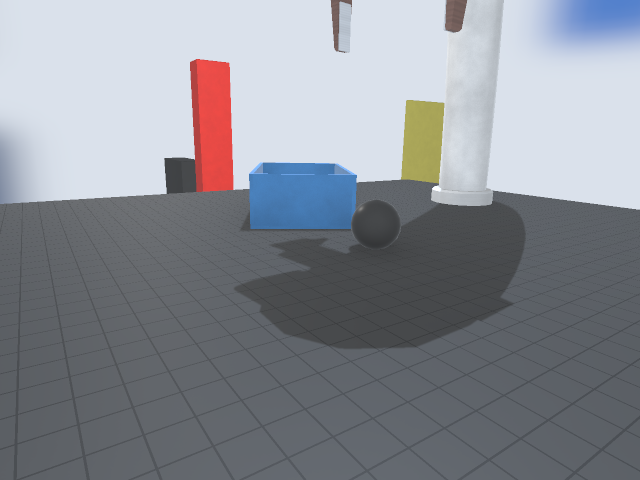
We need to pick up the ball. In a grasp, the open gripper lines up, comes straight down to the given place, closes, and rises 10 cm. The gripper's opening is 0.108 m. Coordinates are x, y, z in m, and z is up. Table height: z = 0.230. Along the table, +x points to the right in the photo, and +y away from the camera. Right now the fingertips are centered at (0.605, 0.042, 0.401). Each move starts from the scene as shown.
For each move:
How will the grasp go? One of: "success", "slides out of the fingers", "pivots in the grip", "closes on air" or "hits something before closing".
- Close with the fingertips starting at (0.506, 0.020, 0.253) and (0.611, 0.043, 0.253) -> hits something before closing
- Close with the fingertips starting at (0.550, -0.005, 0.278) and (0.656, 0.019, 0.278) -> closes on air
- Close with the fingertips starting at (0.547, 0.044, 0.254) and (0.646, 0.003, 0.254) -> success
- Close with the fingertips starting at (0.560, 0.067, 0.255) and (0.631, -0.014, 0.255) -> success
